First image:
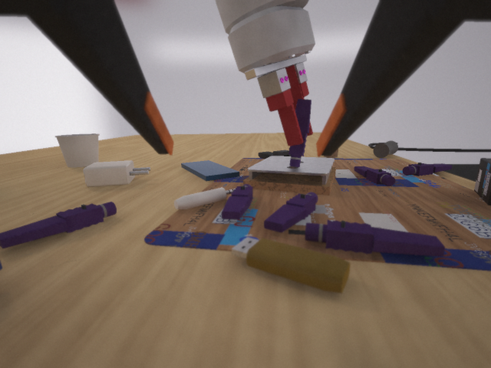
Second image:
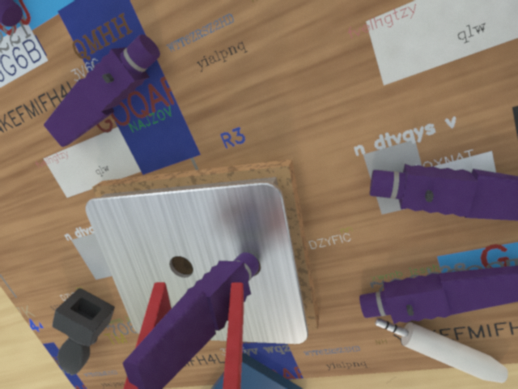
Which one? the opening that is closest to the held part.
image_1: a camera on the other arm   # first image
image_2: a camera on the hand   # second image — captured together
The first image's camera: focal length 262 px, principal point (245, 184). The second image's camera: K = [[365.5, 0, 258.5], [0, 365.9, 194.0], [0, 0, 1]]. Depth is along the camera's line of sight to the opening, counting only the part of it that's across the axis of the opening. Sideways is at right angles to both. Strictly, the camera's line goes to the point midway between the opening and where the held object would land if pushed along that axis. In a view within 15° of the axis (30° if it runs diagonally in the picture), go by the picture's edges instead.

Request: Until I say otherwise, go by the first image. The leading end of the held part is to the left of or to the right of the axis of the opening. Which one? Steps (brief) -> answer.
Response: Tip at (294, 166), opening at (292, 167)
Gap along the axis ≈ 1.1 mm
Pushed straight in, it lands at (294, 167)
Its miss has a component of 1.7 px to the right
Scale that way ≈ 1.08 px/mm
Offset = 1.7 / 1.08 = 1.6 mm
Final answer: right
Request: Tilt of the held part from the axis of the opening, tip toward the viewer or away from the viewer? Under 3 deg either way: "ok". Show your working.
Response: If it were straight, the held part would be seen about 79° from end-on
It's seen about 89° from end-on
Its rear end leans 89 - 79 = 10° away from the viewer, so its tip points toward the viewer
Final answer: toward
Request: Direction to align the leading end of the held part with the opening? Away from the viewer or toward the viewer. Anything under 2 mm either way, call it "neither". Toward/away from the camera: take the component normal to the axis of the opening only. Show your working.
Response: The first image: tip at (294, 166), opening at (292, 167)
The second image: tip at (248, 262), opening at (247, 265)
Let g be the gap along the axis, d the offset away from the first image's camera, and s the offset to the right in the first image
s ≈ 1.6 mm
In the first image it looks 0.8 mm out along the axis: 0.98 g + 0.19 d = 0.8
In the second image it looks -0.1 mm across the axis (right is positive): -0.71 d - 0.7 s = -0.1
Solving: g = 1.1 mm, d = -1.4 mm
Final answer: neither
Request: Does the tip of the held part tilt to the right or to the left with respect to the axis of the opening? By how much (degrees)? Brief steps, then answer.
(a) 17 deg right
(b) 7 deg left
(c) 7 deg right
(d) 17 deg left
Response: Tip at (294, 166)
50 mm back along its center line: (302, 112)
If it were straight, that would be at (295, 111)
The difference has a component of 7.1 px to the right
At about 1.13 px/mm, that's 7.1 / 1.13 = 6.3 mm
Its rear end leans asin(6.3 / 50) = 7° that way, so its tip points to the left
Final answer: b
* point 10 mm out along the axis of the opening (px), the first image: (292, 156)
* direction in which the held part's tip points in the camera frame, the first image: [-0.13, 0.98, 0.12]
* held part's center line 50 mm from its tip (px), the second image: (165, 351)
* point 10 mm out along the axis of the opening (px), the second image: (240, 280)
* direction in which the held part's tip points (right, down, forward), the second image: [0.43, -0.33, 0.84]
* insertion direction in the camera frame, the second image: [0.25, -0.41, 0.88]
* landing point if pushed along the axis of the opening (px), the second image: (249, 261)
